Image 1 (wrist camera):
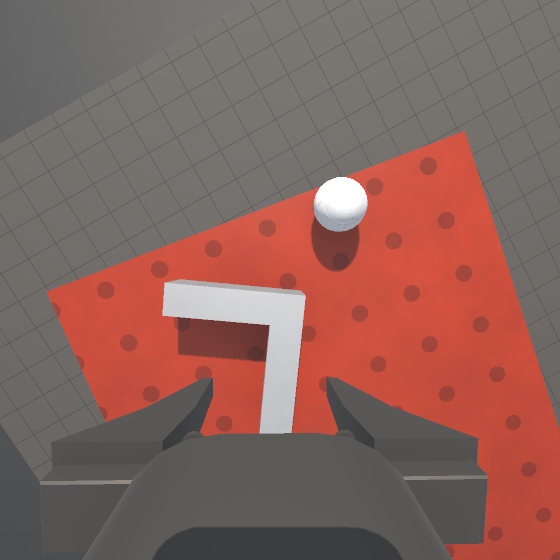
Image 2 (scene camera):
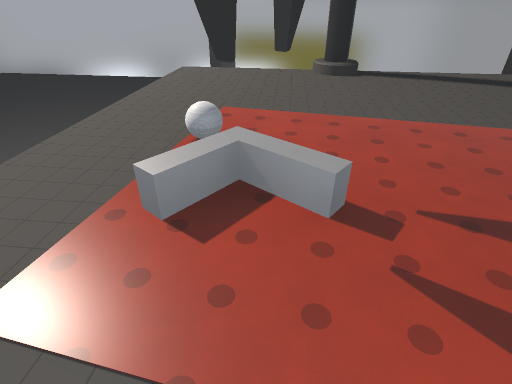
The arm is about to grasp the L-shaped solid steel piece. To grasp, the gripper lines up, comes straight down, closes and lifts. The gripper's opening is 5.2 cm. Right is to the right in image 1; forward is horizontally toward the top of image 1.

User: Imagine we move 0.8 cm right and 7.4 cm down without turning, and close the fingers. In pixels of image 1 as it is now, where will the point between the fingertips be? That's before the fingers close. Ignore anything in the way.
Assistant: [282, 340]

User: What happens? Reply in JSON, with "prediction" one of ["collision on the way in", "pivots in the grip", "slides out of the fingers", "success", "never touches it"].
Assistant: {"prediction": "success"}
